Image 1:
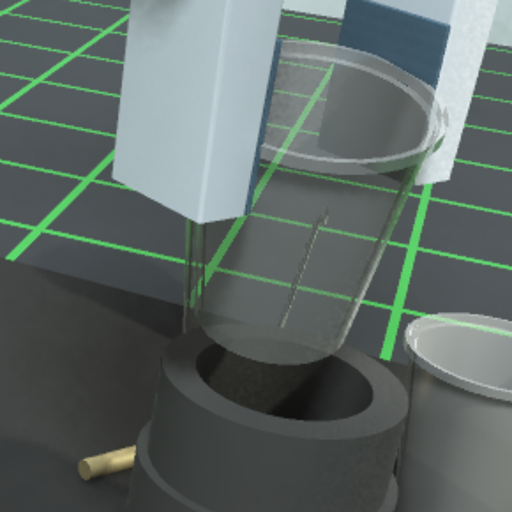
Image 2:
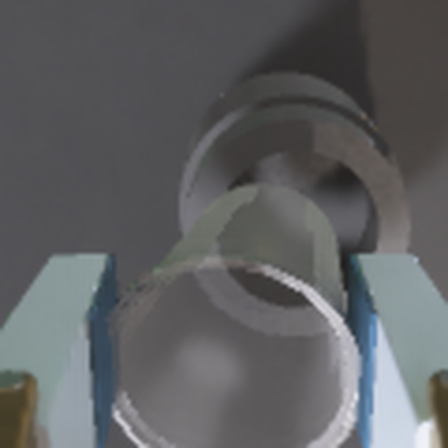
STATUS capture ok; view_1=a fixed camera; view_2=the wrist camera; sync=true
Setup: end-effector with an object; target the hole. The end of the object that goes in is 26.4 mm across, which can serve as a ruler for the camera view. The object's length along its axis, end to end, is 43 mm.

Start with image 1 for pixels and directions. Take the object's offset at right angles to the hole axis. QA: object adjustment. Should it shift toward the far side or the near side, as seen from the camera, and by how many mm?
Far side, 5.1 mm
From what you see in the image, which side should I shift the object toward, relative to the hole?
The right
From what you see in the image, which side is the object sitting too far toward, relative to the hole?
The left
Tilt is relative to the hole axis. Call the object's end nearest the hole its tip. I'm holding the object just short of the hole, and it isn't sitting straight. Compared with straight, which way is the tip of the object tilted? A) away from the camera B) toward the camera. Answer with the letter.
A
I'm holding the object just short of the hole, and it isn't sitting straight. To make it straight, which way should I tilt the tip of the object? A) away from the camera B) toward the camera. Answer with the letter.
B
